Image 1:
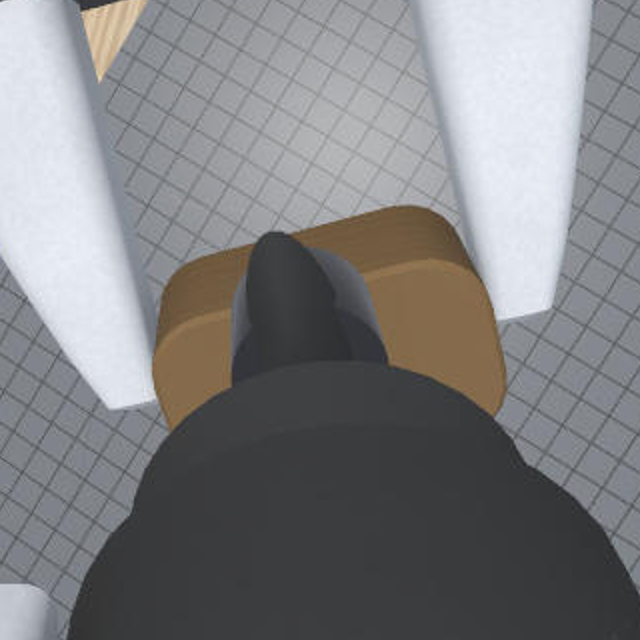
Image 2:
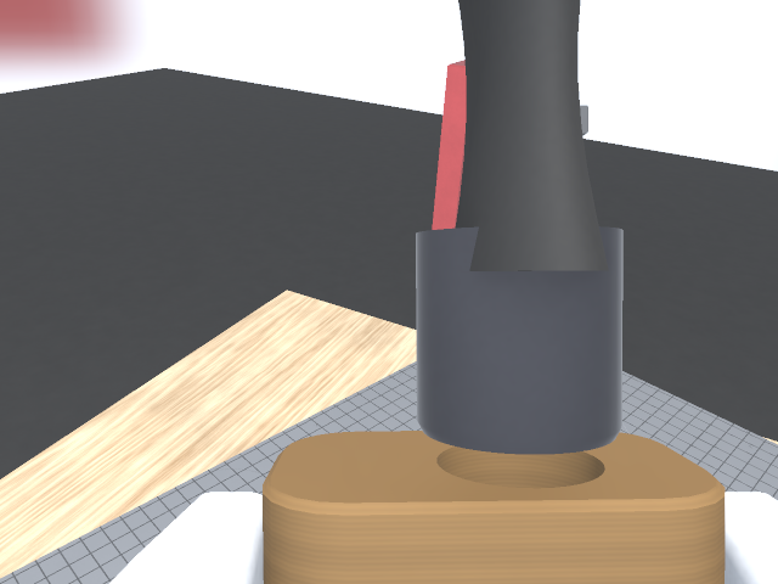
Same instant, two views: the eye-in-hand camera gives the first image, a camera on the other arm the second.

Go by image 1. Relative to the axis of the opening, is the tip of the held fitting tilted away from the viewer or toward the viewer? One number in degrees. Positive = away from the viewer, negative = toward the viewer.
0.0
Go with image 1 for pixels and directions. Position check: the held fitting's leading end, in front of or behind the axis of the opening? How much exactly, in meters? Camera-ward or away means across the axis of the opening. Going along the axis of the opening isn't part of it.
0.0131 m in front
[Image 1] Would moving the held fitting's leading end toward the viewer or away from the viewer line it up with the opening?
Away
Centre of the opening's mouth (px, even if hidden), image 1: [300, 383]
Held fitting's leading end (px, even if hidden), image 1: [300, 308]
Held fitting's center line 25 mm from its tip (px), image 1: [317, 428]
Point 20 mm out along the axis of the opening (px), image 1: [312, 478]
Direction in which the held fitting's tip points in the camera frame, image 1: [0.01, -0.39, 0.92]
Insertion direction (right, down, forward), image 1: [0.01, -0.39, 0.92]
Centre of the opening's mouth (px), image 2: [518, 461]
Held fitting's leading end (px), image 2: [516, 428]
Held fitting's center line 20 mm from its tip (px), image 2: [516, 172]
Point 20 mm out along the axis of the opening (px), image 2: [518, 257]
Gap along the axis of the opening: 0.0063 m
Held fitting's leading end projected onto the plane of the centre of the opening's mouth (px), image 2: [516, 508]
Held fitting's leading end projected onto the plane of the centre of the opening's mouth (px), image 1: [297, 285]
